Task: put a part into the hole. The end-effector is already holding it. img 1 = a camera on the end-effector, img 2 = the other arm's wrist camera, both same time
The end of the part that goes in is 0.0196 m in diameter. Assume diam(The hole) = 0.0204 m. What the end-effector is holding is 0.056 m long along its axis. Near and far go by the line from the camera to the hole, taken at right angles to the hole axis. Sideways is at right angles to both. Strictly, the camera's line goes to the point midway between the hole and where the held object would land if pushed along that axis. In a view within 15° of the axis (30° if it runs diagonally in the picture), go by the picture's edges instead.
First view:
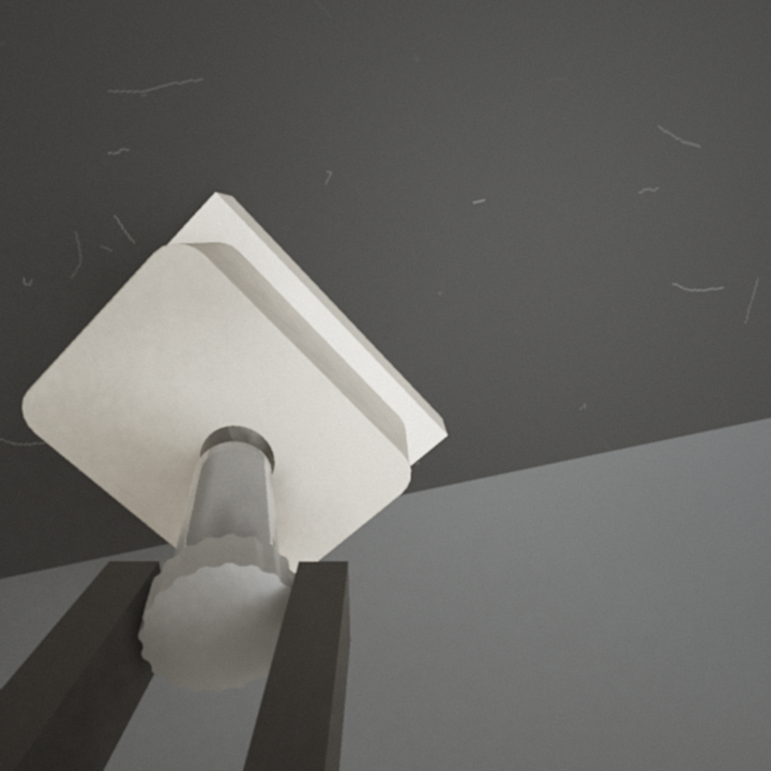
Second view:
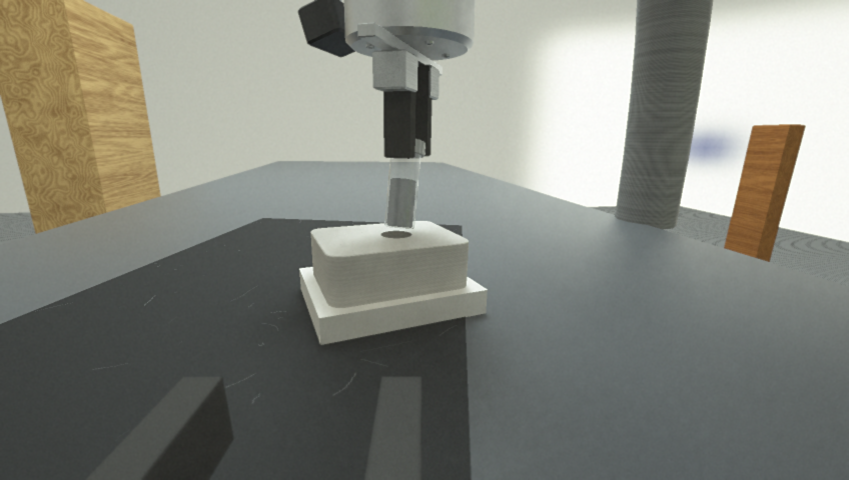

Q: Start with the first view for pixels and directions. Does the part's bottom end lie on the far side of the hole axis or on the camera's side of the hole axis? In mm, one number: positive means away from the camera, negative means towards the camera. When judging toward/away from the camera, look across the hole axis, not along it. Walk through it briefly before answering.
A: The first view: tip at (233, 474), hole at (237, 460)
The second view: tip at (399, 227), hole at (396, 234)
Let g be the gap along the axis, d the offset away from the first view's camera, and s the offset to the right in the first view
s ≈ 1.2 mm
In the first view it looks 3.7 mm out along the axis: 0.51 g + 0.86 d - 0.01 s = 3.7
In the second view it looks 4.1 mm out along the axis: 0.97 g - 0.2 d + 0.14 s = 4.1
Solving: g = 4.4 mm, d = 1.7 mm
Final answer: 1.7
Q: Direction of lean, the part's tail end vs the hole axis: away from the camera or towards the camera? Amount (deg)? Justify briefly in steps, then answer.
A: Tip at (233, 474)
50 mm back along its center line: (225, 605)
If it were straight, that would be at (143, 615)
The difference has a component of 37.9 px towards the camera
At about 4.87 px/mm, that's 37.9 / 4.87 = 7.8 mm
Its tail end leans asin(7.8 / 50) = 9° that way, so its tip points away from the camera
Final answer: towards, 9 degrees
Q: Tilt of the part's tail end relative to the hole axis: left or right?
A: right
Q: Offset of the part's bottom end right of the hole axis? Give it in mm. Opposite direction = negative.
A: 1.2
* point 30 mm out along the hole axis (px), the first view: (196, 522)
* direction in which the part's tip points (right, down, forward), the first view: [-0.26, -0.27, 0.93]
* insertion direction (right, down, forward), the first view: [0.00, -0.30, 0.96]
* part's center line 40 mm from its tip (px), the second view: (404, 166)
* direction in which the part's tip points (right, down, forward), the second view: [-0.09, 1.00, 0.01]
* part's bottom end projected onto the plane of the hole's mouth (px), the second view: (399, 234)
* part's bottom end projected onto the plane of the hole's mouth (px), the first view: (238, 466)
